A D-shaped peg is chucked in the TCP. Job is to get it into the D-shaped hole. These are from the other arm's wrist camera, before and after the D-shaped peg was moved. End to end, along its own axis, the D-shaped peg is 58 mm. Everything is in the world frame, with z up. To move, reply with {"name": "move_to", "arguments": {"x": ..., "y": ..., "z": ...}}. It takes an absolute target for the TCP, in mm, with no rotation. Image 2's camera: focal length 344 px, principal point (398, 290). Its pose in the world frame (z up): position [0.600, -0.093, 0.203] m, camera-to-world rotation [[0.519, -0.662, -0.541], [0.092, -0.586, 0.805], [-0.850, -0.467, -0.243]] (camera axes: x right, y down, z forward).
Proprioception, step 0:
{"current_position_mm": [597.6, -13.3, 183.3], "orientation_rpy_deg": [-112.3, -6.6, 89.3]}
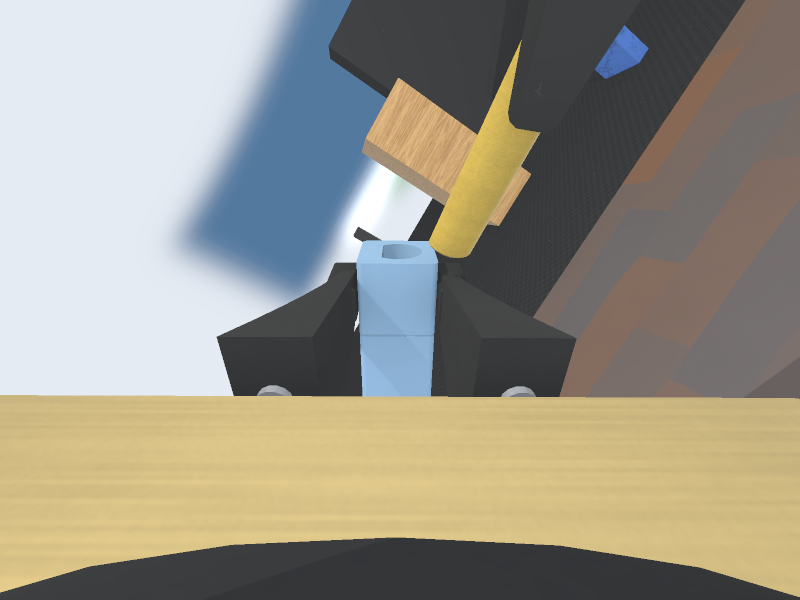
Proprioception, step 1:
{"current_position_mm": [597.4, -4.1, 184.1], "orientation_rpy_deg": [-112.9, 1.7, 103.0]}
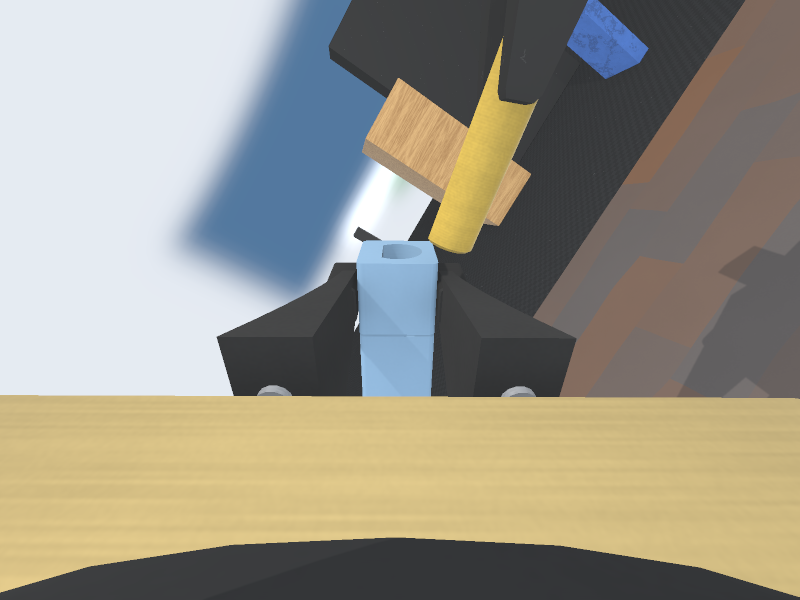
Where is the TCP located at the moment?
[597.4, -4.1, 184.1]

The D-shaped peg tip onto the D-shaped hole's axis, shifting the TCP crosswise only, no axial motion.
{"name": "move_to", "arguments": {"x": 588.8, "y": 2.2, "z": 195.3}}
